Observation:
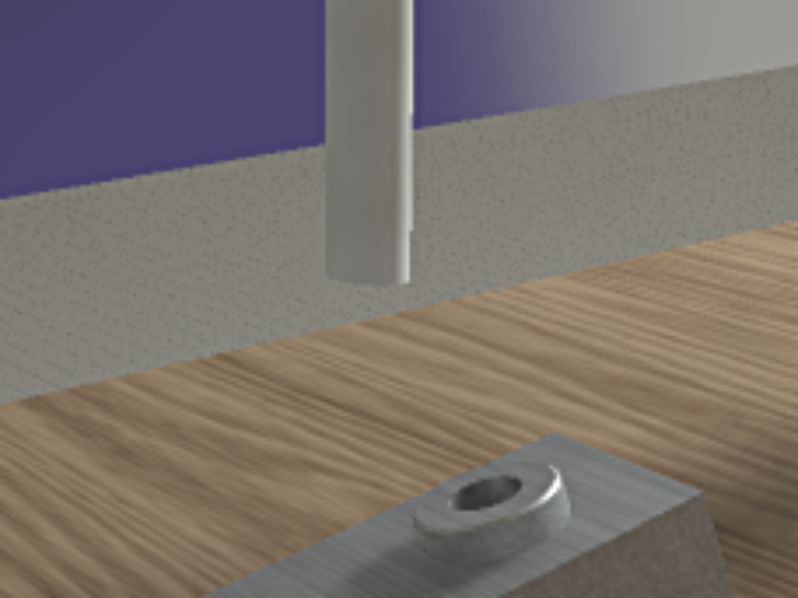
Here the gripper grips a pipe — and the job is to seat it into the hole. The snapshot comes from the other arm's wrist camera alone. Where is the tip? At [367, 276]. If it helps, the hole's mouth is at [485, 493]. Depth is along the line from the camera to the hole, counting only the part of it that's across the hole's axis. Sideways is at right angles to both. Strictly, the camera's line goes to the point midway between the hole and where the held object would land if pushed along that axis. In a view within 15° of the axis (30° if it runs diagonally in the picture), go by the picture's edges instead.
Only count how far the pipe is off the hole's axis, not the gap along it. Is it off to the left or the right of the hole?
left

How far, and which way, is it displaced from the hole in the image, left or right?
4.1 mm left

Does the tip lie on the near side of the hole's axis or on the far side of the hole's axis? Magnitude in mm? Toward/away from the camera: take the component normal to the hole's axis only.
Near side, 2.9 mm

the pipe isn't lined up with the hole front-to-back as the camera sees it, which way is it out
forward, toward the camera

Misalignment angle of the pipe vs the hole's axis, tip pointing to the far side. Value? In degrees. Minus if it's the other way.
-2

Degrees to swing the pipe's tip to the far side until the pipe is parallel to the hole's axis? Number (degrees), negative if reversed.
2

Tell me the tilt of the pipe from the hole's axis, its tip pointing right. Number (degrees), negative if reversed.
-20

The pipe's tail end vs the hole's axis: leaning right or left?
Right
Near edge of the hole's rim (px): [490, 507]
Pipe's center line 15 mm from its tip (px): [368, 134]
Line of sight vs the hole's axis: 68°
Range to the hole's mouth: 24.3 cm
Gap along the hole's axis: 29.0 mm
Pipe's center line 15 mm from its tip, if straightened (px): [318, 139]
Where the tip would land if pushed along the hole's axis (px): [454, 513]
